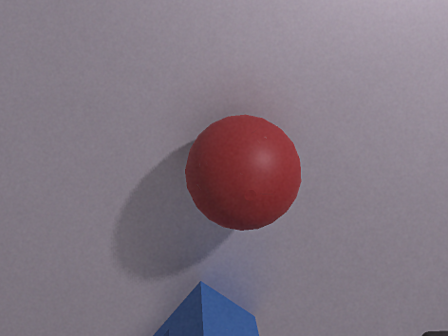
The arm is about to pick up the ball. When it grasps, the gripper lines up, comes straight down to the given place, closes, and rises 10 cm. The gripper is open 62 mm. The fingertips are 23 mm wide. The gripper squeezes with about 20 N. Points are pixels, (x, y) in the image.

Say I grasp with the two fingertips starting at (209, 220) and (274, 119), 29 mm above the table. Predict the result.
It's held firmly, and lifts cleanly.
